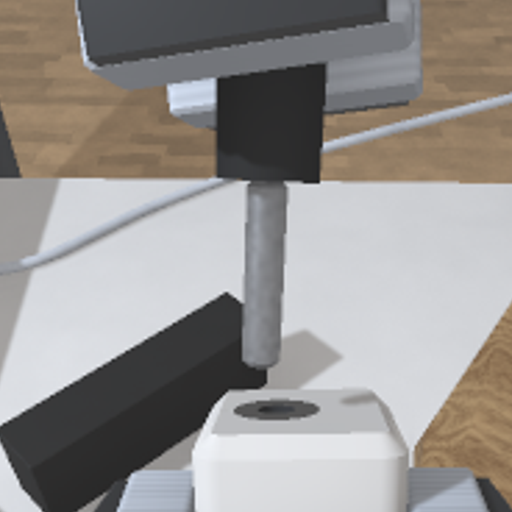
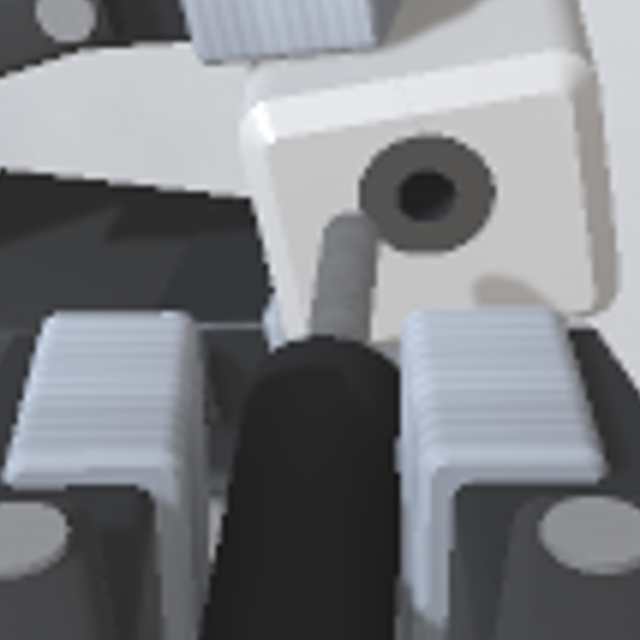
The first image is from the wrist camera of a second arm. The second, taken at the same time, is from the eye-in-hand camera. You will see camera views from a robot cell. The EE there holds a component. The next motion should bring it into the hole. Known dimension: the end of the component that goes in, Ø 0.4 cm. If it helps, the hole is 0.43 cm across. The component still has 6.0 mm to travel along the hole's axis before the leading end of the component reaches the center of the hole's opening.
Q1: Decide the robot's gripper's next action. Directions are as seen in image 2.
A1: Tilt the component's rear end 3.4 deg right and 4.5 deg toward the camera, pivoting on its tip. Shift the component 5.2 mm right and 0.6 mm away from the camera. Then guide it straight in.

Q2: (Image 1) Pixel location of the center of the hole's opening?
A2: [276, 409]

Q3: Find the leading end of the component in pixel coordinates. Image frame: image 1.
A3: [260, 365]

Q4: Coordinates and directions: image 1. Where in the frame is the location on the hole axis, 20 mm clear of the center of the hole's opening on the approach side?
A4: [272, 223]

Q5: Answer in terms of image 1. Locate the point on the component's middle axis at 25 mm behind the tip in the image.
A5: [270, 97]

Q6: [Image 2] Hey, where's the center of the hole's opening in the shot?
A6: [426, 196]

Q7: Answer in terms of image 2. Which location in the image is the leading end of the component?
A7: [352, 231]

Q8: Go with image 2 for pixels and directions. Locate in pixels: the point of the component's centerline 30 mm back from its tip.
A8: [309, 542]

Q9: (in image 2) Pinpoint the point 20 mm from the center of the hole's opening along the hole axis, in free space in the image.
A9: [432, 353]

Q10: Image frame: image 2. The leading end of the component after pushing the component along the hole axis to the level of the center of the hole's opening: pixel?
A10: [354, 190]

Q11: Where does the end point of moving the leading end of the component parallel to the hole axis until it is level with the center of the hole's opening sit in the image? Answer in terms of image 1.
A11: [262, 420]

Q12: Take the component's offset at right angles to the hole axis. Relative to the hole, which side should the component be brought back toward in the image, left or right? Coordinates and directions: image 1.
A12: Right

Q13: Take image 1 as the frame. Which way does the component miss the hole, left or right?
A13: left

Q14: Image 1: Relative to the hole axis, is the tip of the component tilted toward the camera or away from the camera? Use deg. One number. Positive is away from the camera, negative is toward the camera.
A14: 4.3

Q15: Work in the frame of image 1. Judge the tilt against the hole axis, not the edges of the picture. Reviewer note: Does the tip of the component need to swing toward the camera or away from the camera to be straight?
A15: The tip needs to swing 4.3° toward the camera.
